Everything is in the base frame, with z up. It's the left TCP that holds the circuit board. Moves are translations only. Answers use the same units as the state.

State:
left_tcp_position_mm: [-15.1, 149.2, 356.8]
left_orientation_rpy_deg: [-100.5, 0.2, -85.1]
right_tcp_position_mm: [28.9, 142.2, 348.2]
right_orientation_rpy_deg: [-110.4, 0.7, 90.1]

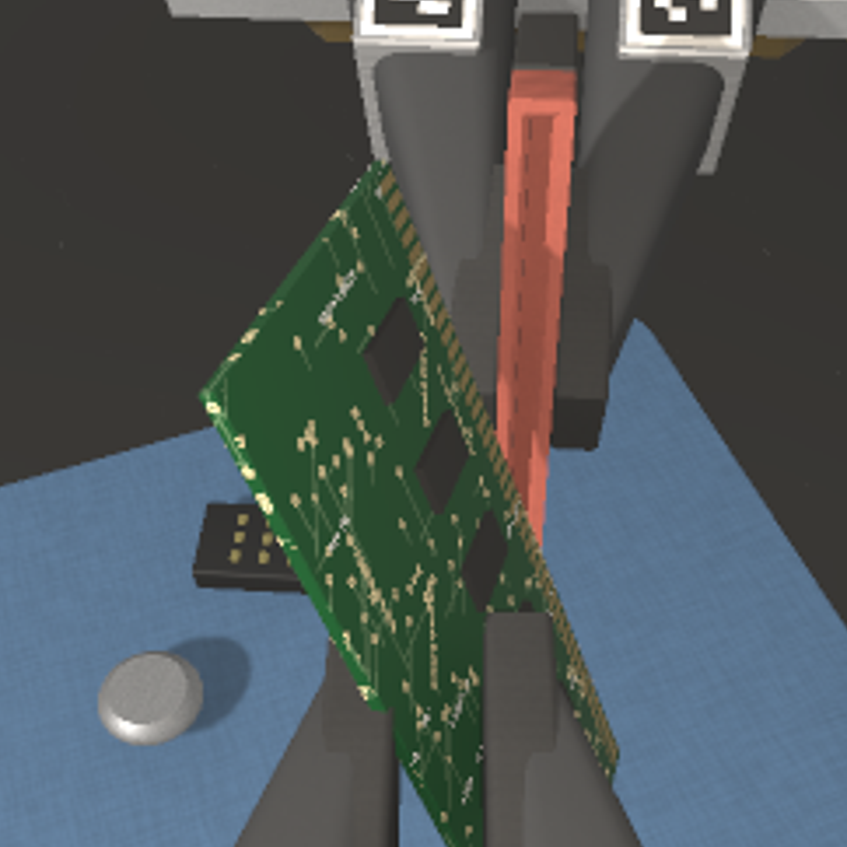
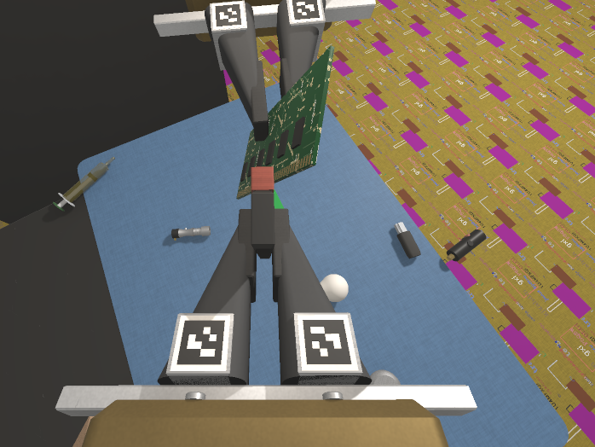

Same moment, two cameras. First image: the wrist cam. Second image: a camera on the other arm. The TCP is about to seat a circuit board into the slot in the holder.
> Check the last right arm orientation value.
[-110.4, 0.7, 90.1]
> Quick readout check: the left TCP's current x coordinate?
-15.1 mm
